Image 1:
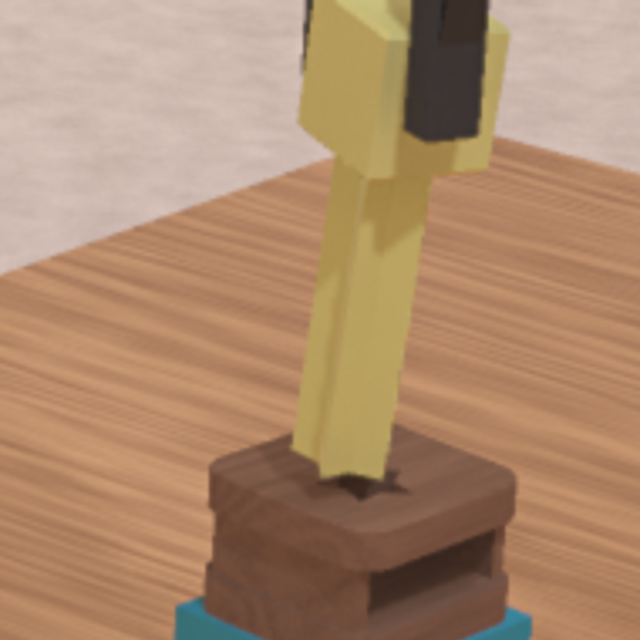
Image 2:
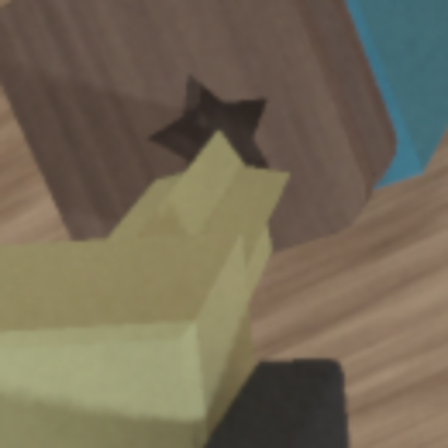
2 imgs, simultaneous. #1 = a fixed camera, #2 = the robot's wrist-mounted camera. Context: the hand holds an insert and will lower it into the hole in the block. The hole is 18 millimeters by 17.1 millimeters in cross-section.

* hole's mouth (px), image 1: [365, 482]
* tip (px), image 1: [343, 458]
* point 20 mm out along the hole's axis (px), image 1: [372, 376]
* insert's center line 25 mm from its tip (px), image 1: [363, 329]
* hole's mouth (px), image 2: [215, 138]
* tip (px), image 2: [225, 197]
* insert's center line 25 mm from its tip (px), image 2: [191, 253]
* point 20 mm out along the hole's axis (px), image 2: [169, 178]
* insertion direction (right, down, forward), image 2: [0.03, -0.28, 0.96]
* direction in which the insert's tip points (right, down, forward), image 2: [-0.08, -0.25, 0.96]
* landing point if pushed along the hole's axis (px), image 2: [238, 184]
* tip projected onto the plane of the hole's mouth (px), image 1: [341, 492]
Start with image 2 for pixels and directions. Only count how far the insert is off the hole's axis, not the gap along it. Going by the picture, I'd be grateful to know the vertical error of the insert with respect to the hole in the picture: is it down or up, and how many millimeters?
Down, 6 mm
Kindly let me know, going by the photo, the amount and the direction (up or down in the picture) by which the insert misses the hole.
Down, 6 mm
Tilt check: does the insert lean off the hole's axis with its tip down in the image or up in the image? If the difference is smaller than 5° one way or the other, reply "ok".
ok
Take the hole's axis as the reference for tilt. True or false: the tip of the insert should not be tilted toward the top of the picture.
False
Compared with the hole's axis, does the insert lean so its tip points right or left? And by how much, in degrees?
7° left
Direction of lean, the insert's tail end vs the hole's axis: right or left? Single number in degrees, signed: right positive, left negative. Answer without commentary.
7
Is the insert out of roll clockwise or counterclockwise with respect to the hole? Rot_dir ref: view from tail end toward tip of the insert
clockwise
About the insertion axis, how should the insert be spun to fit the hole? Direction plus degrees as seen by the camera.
CCW 17°
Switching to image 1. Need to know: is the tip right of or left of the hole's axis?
left
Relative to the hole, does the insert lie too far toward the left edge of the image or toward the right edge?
It lies too far toward the left edge.
